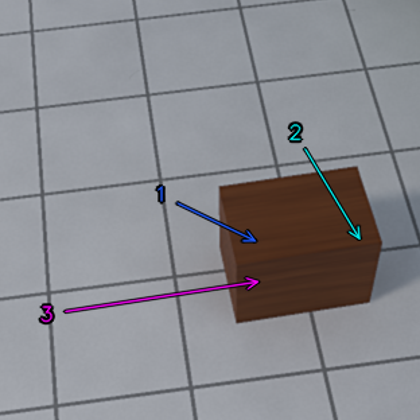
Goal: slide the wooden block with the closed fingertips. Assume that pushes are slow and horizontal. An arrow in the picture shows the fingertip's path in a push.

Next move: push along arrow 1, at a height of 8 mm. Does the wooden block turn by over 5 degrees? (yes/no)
yes
